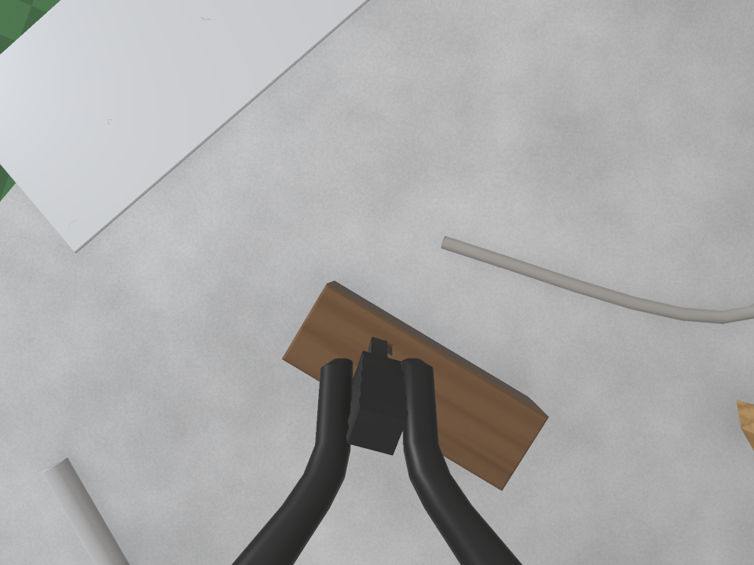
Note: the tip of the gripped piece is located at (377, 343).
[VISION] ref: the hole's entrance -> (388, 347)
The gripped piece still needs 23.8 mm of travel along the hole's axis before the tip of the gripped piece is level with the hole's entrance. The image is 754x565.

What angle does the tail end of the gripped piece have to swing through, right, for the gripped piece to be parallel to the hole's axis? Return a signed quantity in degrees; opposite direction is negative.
-1
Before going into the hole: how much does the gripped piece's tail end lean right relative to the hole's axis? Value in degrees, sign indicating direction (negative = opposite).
1
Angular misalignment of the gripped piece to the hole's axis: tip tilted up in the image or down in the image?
Up
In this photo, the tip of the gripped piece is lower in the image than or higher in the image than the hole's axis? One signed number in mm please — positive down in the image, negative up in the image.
-5.6
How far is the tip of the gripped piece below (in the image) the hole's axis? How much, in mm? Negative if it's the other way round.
-5.6
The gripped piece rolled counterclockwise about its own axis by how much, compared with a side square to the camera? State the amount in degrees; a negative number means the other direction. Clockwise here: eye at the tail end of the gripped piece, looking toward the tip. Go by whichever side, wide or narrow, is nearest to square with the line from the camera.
-17
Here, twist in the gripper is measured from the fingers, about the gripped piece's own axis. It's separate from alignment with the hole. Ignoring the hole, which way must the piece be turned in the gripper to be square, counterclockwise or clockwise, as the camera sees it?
It must be turned counterclockwise in the gripper.
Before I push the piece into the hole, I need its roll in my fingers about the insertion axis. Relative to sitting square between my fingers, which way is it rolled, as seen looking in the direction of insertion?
Clockwise
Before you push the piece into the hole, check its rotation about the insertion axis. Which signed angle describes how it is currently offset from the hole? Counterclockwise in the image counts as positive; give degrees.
+13°
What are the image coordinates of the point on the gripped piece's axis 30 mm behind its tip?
(376, 413)
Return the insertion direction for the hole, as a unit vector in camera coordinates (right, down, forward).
[0.03, -0.05, 1.00]
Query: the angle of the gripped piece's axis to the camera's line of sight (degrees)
27 degrees
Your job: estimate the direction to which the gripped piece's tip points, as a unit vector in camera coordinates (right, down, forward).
[0.01, -0.33, 0.94]
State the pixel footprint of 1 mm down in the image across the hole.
3.3
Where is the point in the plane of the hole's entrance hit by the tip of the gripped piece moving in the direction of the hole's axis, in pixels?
(379, 329)
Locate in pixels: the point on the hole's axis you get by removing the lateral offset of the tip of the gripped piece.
(388, 365)
